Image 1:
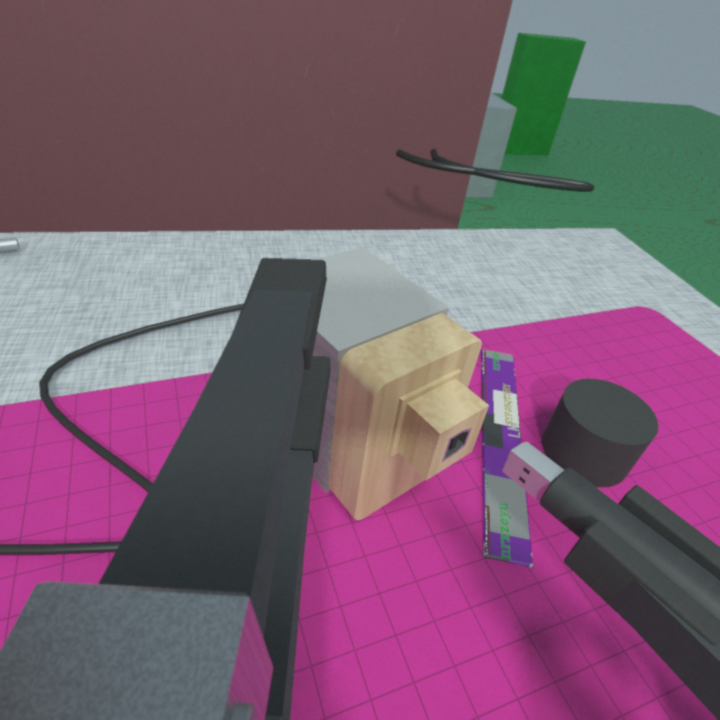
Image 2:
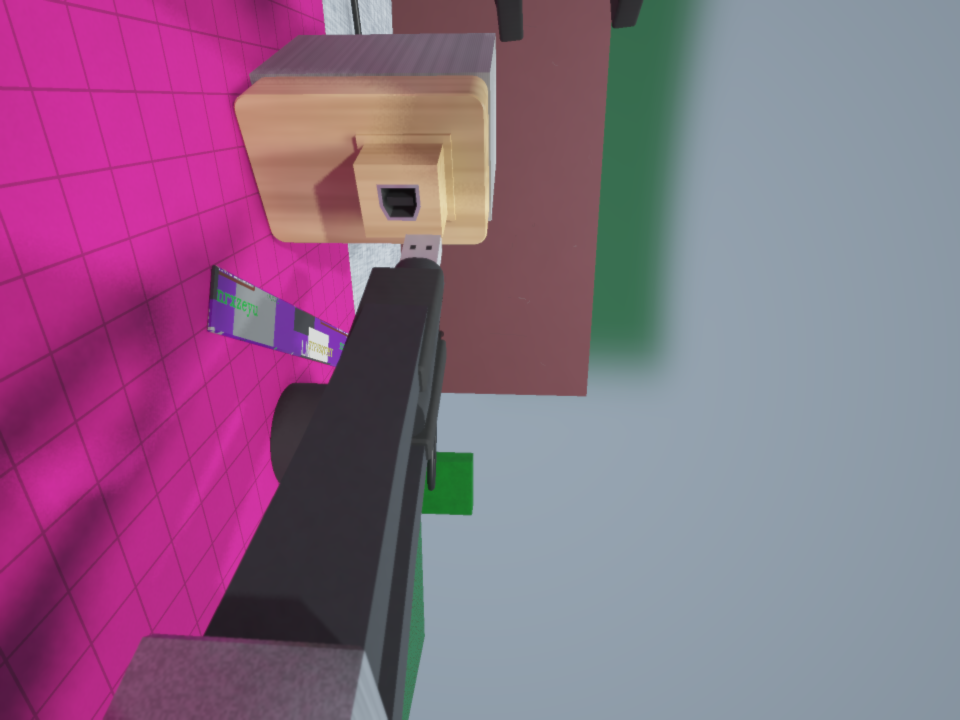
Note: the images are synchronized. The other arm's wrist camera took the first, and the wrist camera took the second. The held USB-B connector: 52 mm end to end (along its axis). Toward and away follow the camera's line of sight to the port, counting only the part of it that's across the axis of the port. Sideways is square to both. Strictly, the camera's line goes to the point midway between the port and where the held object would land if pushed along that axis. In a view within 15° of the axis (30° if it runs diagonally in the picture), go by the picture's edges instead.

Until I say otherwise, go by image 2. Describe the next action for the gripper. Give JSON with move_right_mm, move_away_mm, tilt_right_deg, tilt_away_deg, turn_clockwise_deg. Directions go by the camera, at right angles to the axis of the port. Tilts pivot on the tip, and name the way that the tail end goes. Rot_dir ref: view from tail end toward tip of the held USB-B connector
{"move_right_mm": -8.6, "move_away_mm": -0.9, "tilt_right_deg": -2, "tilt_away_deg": -1, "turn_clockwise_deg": -2}
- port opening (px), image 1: (457,443)
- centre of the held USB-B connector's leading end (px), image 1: (514,454)
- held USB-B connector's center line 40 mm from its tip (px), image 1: (666,574)
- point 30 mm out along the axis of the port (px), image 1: (544,522)
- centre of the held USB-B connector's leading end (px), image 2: (424,247)
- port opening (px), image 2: (399,202)
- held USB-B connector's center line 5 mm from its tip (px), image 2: (422,259)
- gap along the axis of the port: 14.7 mm
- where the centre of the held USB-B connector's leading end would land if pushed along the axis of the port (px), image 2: (432,217)
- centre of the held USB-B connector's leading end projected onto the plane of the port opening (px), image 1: (473,419)
